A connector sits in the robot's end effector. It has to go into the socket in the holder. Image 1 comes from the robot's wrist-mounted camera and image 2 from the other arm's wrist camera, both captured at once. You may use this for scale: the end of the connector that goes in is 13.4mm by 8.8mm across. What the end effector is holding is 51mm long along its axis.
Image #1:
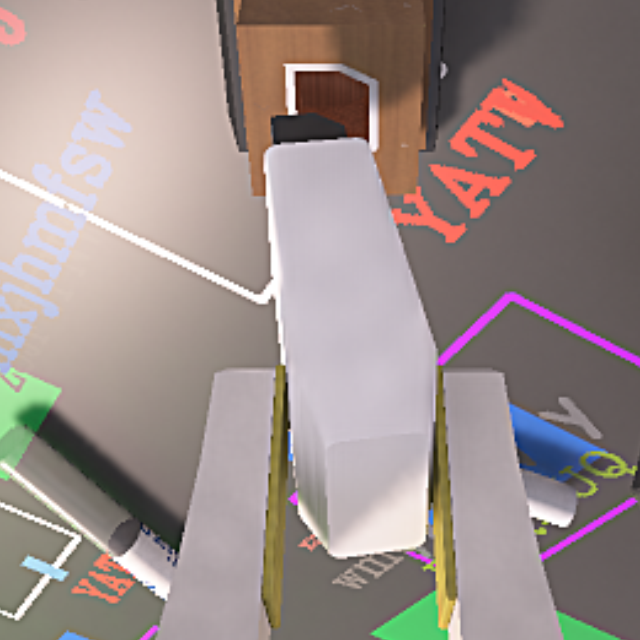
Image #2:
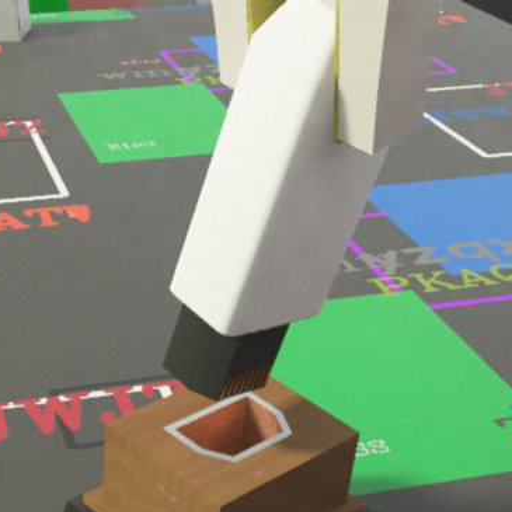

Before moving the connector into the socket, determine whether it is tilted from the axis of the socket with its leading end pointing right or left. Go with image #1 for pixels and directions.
Left
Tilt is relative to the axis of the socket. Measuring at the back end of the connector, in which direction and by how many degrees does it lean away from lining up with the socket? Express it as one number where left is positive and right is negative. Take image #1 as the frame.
-8°
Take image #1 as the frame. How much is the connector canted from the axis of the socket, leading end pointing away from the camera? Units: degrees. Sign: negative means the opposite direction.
9
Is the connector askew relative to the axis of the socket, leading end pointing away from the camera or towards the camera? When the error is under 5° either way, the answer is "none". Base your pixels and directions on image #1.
Away
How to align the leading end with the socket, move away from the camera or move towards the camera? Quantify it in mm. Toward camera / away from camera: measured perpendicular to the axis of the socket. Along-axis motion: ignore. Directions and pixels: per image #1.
Towards, 2 mm
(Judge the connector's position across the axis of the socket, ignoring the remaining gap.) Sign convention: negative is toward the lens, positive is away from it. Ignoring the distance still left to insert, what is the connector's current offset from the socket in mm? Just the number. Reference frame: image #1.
2
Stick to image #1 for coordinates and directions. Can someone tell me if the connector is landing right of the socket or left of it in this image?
It's landing left of it.
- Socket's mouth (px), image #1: (332, 116)
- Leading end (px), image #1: (309, 160)
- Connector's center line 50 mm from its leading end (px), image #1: (375, 489)
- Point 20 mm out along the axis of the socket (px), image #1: (329, 222)
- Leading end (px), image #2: (218, 376)
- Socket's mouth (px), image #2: (234, 428)
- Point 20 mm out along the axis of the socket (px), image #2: (250, 299)
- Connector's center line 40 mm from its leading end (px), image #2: (323, 96)
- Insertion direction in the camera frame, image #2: [-0.11, 0.76, 0.64]
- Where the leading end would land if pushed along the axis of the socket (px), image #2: (213, 421)
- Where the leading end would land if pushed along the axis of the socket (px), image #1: (311, 124)
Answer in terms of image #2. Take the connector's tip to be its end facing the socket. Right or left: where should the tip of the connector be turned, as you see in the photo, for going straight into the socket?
right
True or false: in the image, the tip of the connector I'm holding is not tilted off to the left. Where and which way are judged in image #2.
False
